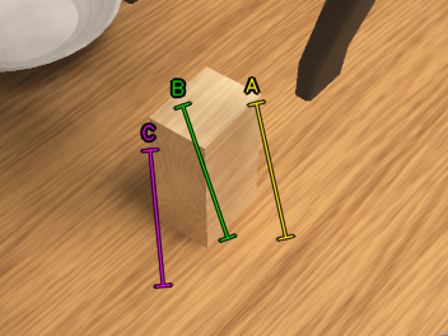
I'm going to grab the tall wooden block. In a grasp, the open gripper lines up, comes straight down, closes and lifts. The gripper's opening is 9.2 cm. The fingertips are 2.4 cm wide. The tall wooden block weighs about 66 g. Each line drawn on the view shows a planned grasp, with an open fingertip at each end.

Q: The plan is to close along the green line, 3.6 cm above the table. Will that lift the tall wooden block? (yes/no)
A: yes
